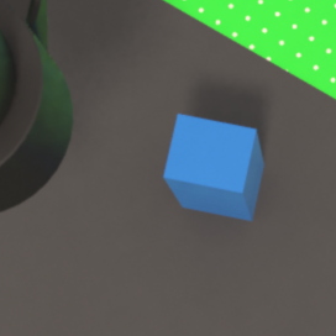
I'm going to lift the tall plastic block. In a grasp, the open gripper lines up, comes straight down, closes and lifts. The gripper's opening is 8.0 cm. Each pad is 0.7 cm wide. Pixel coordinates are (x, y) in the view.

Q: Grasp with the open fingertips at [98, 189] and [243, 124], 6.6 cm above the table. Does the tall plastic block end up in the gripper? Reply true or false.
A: false
